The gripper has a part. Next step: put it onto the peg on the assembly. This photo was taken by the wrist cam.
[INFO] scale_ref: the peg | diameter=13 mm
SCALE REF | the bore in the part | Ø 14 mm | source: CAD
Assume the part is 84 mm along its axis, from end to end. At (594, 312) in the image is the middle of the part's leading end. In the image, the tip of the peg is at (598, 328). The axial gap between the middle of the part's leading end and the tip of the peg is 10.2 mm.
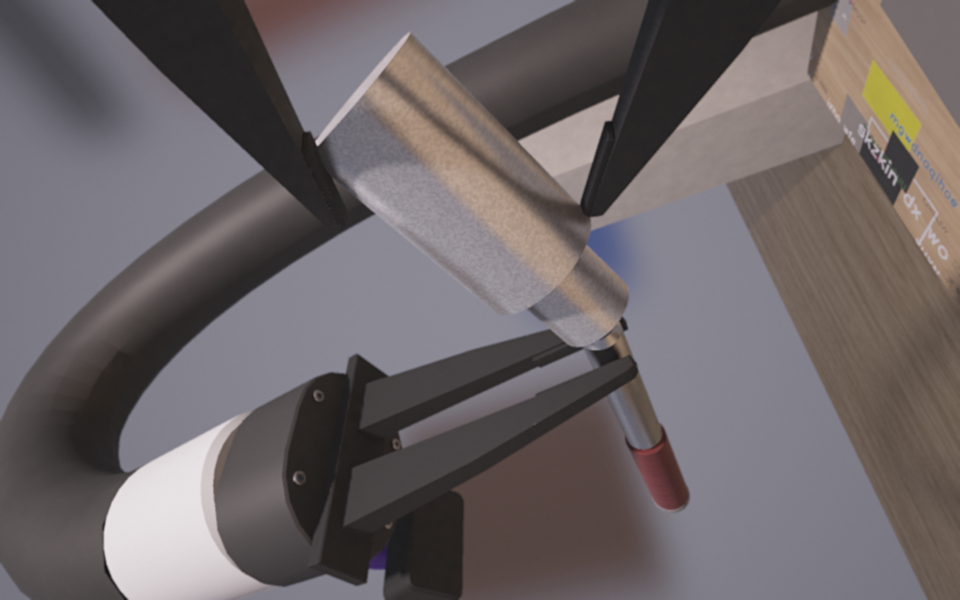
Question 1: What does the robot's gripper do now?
Swing the part's rear end 20.0 deg right and 11.7 deg towards the camera, pivoting on its leading end. Shift the part 0.9 mm left and 3.1 mm away from the camera. Then guide it straight on.
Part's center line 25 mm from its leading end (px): (535, 257)
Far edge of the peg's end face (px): (593, 317)
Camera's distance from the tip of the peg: 17.5 cm
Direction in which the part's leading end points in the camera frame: [0.71, 0.58, 0.40]
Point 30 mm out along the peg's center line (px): (567, 258)
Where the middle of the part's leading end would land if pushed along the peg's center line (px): (604, 334)
